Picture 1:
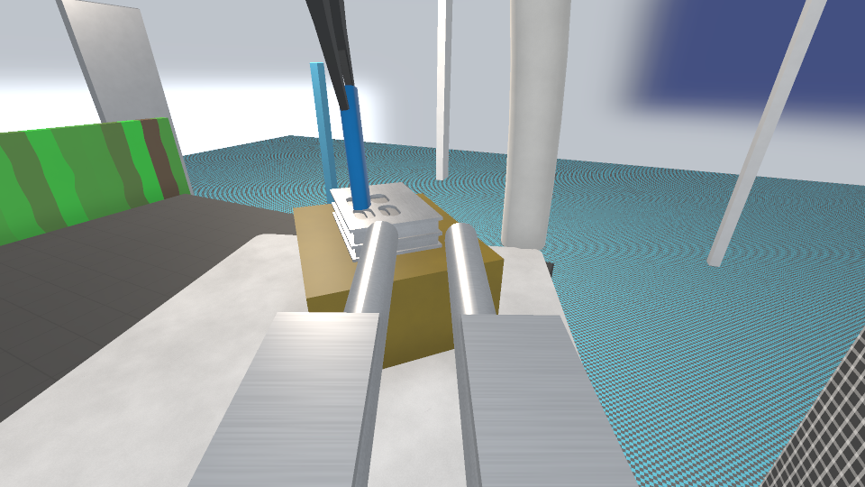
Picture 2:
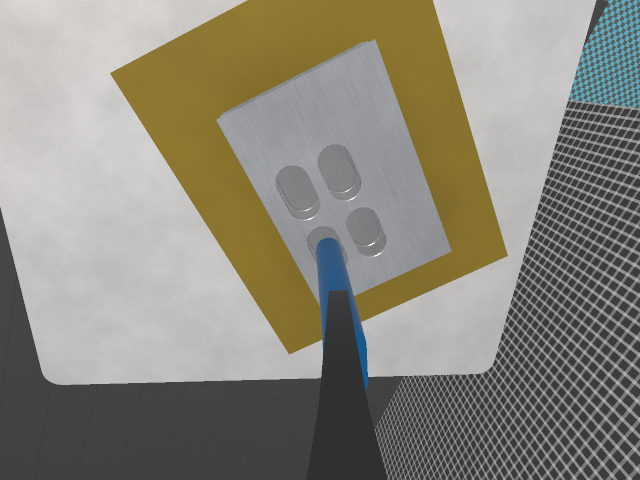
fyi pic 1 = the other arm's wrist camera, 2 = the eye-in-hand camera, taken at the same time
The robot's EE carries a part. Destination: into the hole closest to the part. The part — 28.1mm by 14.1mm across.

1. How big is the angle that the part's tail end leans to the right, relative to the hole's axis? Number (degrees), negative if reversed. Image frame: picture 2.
-2
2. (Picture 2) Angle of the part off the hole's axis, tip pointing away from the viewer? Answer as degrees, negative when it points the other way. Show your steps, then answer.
If it were straight, the part would be seen about 27° from end-on
It's seen about 19° from end-on
Its tail end leans 27 - 19 = 8° toward the viewer, so its tip points away from the viewer
So: 8
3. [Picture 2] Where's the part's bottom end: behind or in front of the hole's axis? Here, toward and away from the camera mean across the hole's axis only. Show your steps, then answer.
Picture 2: tip at (329, 261), hole at (327, 251)
Picture 1: tip at (362, 206), hole at (363, 213)
Let g be the gap along the axis, d the offset away from picture 2's camera, and s the offset to the right in picture 2
s ≈ -0.9 mm
In picture 2 it looks 5.7 mm out along the axis: 0.44 g + 0.9 d = 5.7
In picture 1 it looks 6.2 mm out along the axis: 0.94 g - 0.35 d + 0.01 s = 6.2
Solving: g = 7.6 mm, d = 2.6 mm
So: Behind
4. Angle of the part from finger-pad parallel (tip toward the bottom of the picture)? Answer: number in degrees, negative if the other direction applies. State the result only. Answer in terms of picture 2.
10
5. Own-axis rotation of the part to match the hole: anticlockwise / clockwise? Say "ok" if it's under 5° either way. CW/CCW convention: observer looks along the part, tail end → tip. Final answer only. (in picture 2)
Anticlockwise
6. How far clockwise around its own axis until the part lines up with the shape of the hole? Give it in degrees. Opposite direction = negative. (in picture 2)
-21
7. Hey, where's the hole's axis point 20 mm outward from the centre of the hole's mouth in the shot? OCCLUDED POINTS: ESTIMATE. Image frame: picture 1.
(362, 193)
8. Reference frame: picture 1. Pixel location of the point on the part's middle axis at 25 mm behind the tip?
(359, 180)
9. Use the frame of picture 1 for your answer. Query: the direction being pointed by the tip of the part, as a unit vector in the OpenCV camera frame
[0.06, 0.95, 0.31]
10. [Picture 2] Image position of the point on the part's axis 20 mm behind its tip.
(331, 273)
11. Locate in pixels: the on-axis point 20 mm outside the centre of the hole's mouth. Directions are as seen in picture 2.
(332, 266)
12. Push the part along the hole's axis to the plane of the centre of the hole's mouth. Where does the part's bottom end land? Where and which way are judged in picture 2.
(327, 255)
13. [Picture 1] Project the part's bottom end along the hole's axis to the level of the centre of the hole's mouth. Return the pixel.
(363, 214)
